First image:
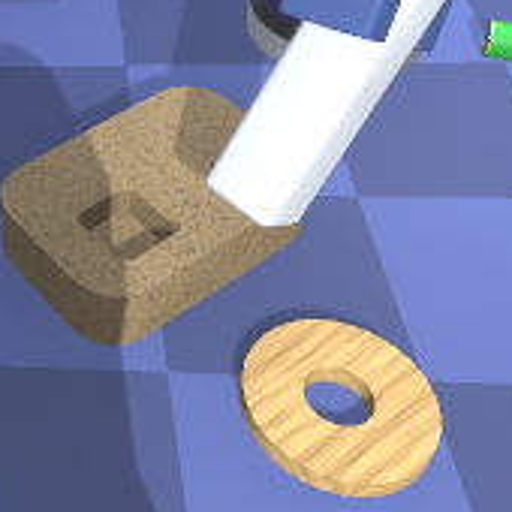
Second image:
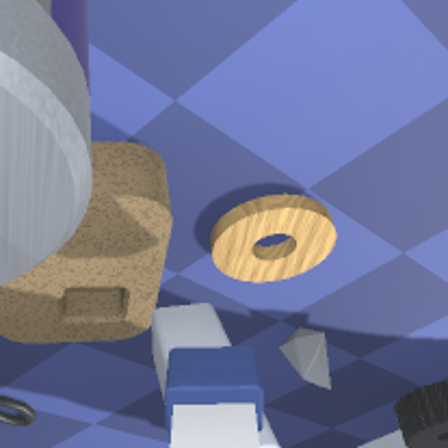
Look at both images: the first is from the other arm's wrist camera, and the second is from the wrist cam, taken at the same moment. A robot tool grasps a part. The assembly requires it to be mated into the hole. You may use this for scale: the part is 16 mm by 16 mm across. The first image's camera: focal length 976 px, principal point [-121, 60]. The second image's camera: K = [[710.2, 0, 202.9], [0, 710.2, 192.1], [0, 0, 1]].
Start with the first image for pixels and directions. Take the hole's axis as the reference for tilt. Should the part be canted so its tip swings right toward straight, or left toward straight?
Right
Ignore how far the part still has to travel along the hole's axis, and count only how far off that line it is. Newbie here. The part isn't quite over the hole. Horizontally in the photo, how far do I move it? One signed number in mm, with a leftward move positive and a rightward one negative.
+24.6 mm
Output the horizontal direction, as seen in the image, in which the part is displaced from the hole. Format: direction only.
right
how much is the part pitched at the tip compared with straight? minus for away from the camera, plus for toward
+27°
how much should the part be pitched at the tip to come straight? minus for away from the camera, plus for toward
-27°
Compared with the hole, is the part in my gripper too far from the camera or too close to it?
It's too close to the camera.
